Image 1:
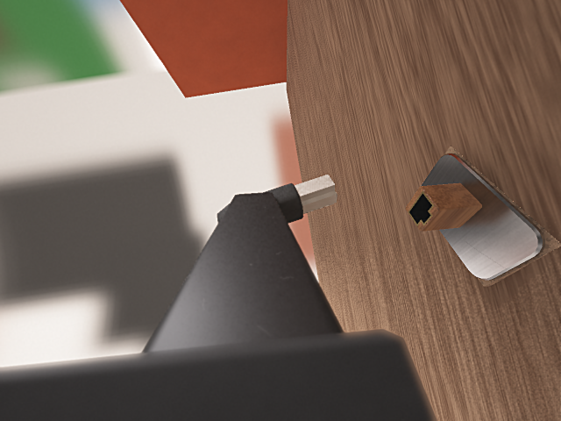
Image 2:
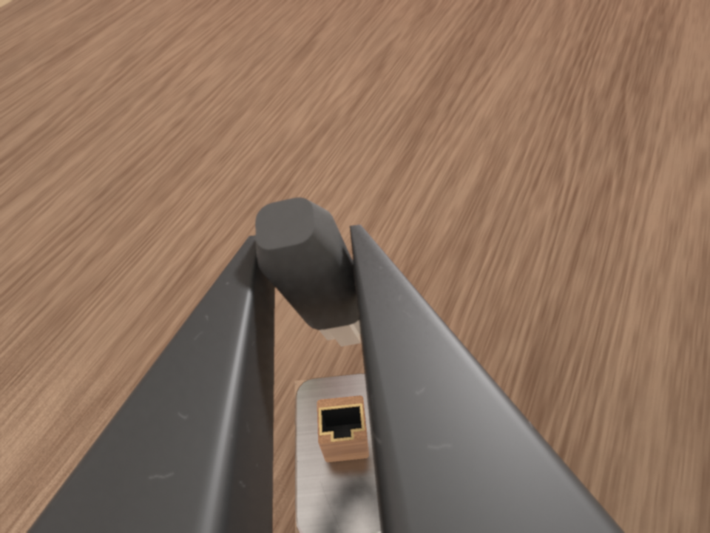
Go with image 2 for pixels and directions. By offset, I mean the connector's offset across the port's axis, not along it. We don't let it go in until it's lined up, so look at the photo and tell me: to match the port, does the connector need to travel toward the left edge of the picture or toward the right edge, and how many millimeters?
Toward the left edge, 6.5 mm

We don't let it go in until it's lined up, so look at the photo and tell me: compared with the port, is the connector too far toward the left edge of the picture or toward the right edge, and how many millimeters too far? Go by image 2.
Toward the right edge, 6.5 mm

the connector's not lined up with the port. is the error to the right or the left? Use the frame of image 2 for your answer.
to the right

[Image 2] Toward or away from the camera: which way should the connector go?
Toward the camera

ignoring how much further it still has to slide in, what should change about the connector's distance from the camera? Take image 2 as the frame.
make it closer

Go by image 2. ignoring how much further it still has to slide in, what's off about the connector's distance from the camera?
it's too far

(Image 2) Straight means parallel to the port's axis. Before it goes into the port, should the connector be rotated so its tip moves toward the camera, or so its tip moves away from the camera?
It should be rotated so its tip moves toward the camera.

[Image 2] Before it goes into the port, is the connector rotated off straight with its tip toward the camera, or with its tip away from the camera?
It's rotated with its tip away from the camera.

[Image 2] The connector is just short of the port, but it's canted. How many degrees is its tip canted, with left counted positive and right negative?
-10°
